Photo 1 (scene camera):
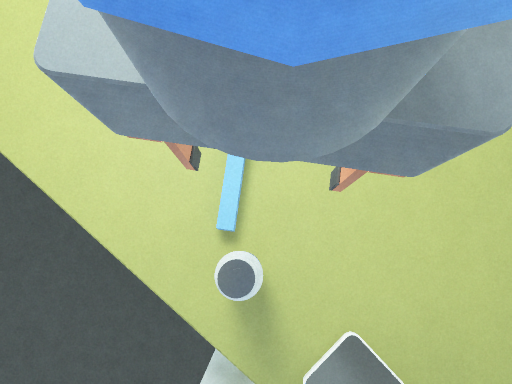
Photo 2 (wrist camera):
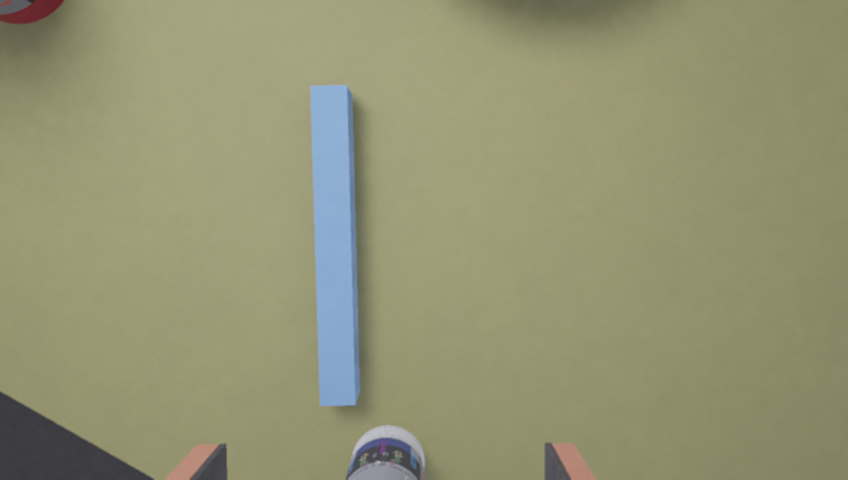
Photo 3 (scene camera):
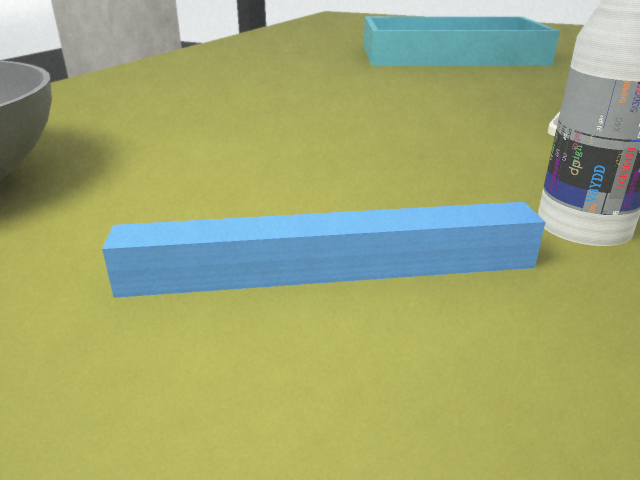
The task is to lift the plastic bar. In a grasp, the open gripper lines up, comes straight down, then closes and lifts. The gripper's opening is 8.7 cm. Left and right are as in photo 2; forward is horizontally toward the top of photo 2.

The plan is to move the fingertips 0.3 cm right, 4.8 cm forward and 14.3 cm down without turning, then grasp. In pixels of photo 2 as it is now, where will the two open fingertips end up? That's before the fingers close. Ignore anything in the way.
(328, 248) and (491, 248)

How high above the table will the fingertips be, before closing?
1.1 cm

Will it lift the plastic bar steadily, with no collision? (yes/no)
no

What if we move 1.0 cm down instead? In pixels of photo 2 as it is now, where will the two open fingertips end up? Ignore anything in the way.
(239, 448) and (536, 447)

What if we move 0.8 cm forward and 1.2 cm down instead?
(243, 417) and (536, 416)

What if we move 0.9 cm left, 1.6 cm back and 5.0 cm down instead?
(253, 441) and (489, 440)

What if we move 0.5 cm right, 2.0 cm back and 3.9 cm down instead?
(282, 466) and (532, 466)
